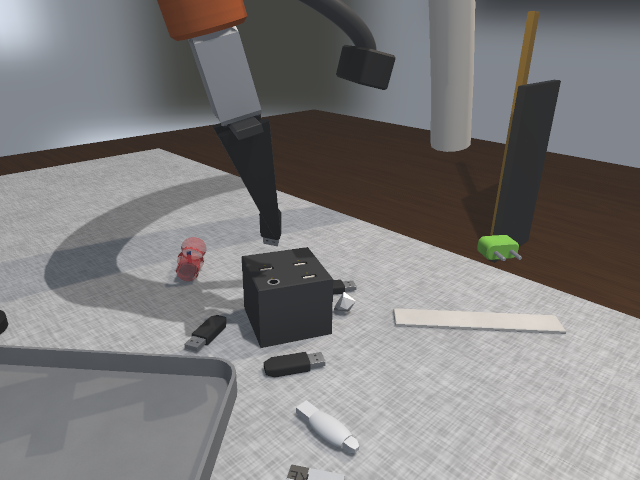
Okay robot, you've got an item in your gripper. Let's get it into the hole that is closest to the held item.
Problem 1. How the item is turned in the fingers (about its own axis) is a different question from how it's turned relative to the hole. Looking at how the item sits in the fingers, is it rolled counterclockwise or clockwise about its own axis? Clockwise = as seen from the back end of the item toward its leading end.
Clockwise
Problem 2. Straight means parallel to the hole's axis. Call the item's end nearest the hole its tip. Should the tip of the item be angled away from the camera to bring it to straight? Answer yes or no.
no
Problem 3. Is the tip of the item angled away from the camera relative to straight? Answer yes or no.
yes
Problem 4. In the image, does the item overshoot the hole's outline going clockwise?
Yes.
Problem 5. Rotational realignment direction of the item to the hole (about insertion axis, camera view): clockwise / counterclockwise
counterclockwise
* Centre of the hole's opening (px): (266, 268)
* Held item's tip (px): (271, 243)
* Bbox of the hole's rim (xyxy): [258, 266, 274, 270]
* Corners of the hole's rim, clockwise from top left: (258, 268), (272, 266), (274, 268), (259, 270)
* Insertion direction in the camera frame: [-0.01, 0.91, 0.41]
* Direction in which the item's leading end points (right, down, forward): [-0.07, 0.56, 0.83]
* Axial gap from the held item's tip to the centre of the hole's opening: 2.24 cm
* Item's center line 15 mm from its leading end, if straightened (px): (270, 225)
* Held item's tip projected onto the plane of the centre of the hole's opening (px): (271, 267)
